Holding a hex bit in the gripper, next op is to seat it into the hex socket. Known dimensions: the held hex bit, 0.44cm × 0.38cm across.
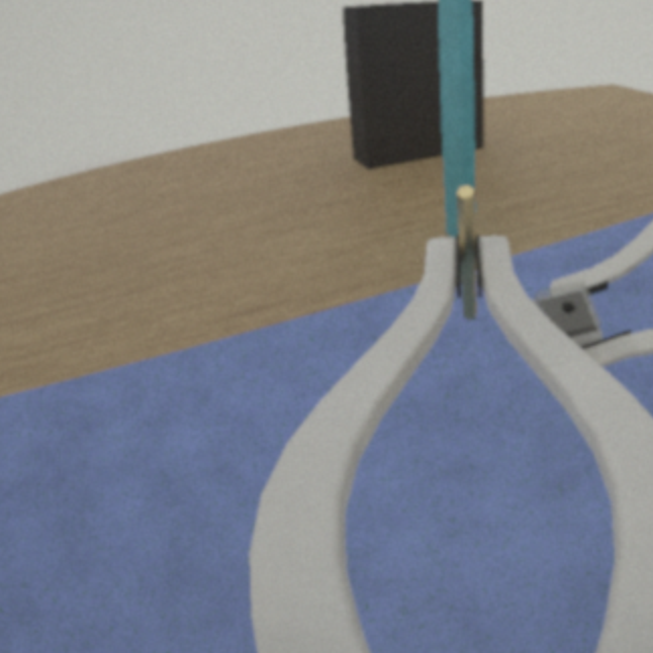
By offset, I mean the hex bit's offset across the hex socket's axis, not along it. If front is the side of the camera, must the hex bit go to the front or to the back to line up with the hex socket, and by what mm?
To the back, 14 mm.
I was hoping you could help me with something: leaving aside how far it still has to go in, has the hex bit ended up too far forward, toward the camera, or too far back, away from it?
forward
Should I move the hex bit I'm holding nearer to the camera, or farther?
I should move it farther.
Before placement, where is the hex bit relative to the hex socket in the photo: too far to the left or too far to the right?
It's too far to the left.
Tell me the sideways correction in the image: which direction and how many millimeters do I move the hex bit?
Right, 32 mm
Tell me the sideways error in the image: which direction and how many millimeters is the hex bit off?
Left, 32 mm
